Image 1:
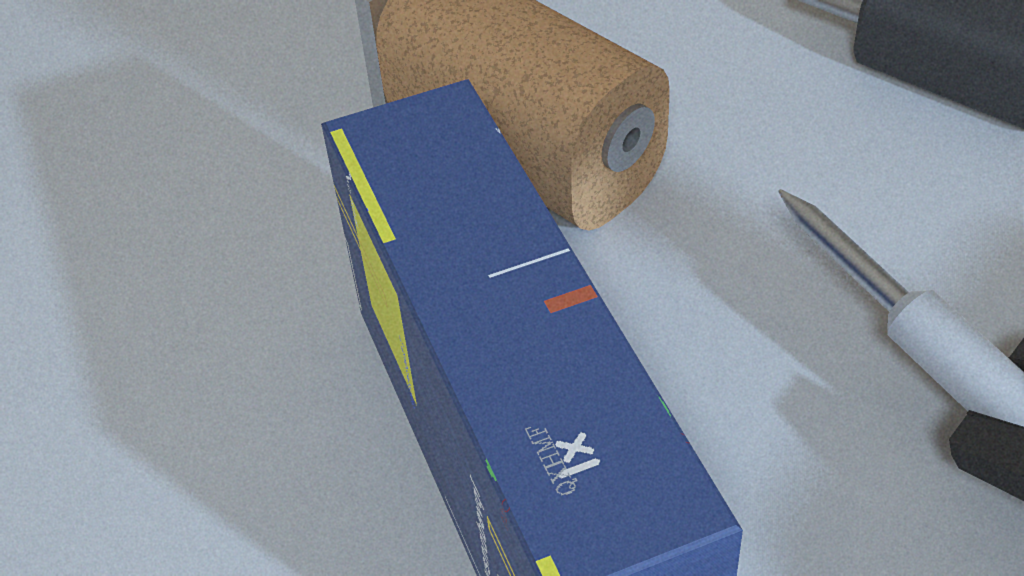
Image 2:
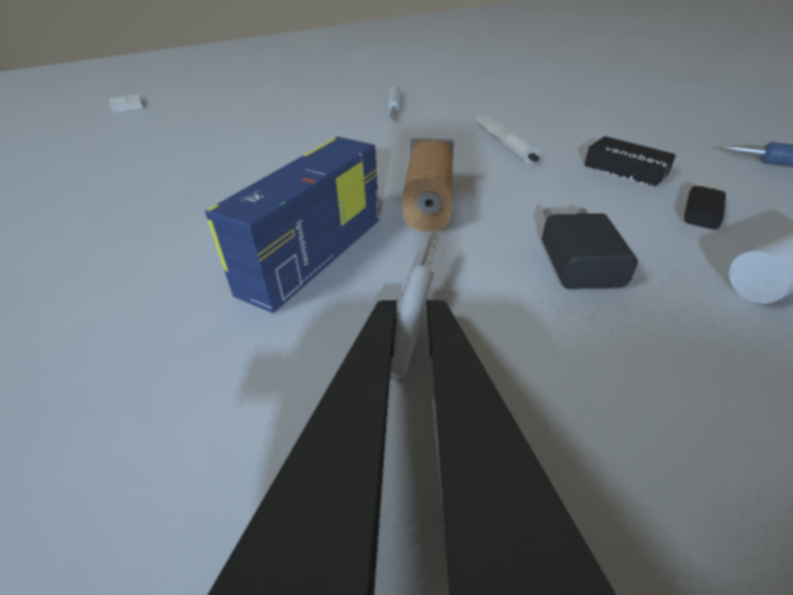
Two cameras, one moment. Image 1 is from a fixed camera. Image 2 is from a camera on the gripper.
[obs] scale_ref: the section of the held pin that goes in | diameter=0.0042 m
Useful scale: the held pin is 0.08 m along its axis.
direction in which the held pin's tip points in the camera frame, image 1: [-0.60, -0.67, 0.44]
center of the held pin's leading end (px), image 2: [437, 229]
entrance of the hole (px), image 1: [631, 139]
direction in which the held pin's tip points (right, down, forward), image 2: [0.24, -0.72, 0.65]
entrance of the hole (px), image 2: [429, 203]

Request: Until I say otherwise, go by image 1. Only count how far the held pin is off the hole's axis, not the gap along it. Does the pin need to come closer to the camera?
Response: Yes.

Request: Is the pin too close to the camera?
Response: No.
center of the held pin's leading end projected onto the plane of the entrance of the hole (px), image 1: [651, 117]
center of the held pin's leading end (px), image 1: [779, 190]
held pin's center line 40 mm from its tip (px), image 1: [962, 361]
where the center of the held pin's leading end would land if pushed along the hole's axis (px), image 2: [439, 200]
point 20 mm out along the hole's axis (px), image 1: [723, 193]

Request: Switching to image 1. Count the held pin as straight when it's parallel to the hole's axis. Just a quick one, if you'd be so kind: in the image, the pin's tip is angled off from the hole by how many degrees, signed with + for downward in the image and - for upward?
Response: -12.4°

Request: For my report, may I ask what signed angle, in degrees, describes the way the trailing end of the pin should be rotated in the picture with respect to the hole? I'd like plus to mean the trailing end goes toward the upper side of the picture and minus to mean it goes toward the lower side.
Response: +12.4°

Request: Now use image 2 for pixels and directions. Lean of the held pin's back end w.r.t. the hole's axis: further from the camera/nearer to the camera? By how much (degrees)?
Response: further, 8.9°
